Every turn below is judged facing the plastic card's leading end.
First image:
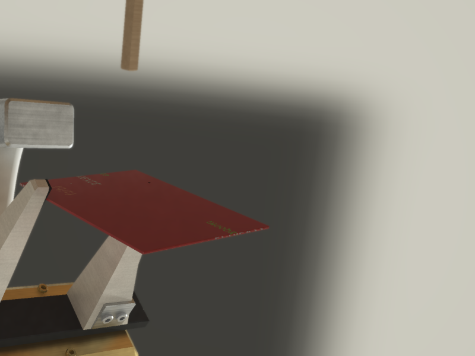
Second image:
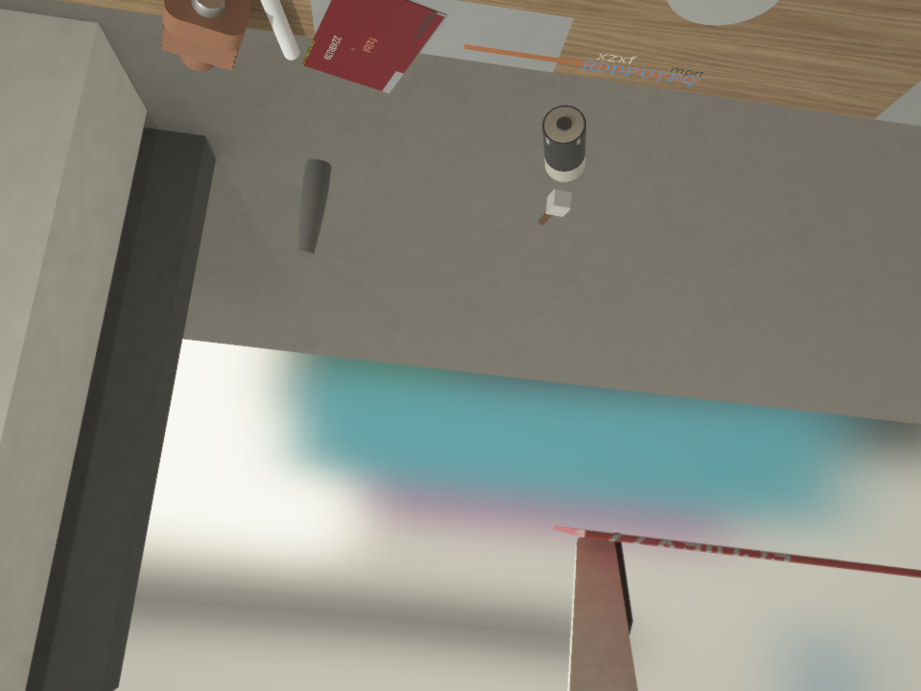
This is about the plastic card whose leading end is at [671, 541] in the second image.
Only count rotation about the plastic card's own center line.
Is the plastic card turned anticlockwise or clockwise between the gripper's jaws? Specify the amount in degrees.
anticlockwise, 8°
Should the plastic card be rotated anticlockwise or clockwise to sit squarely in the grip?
clockwise
